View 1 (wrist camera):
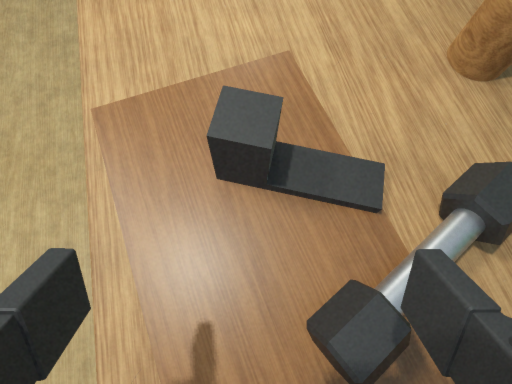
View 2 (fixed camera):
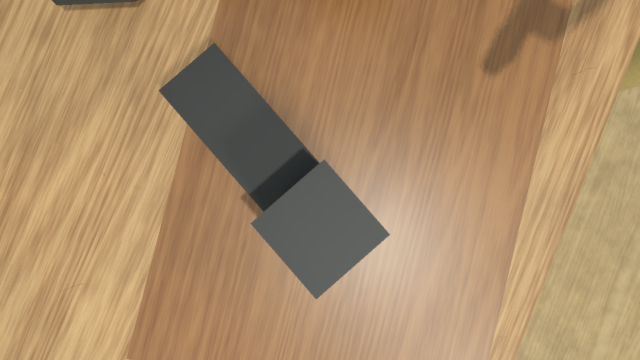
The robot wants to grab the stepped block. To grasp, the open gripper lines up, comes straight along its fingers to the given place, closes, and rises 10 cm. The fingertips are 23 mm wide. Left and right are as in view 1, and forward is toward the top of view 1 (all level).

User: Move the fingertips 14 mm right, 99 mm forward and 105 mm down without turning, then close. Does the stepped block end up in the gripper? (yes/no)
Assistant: yes

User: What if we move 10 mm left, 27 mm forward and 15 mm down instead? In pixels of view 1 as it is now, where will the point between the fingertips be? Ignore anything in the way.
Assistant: [225, 216]

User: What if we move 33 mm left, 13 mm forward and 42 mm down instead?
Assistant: [180, 259]

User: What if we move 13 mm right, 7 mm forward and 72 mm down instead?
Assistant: [271, 279]

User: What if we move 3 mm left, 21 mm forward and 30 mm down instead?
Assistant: [241, 239]
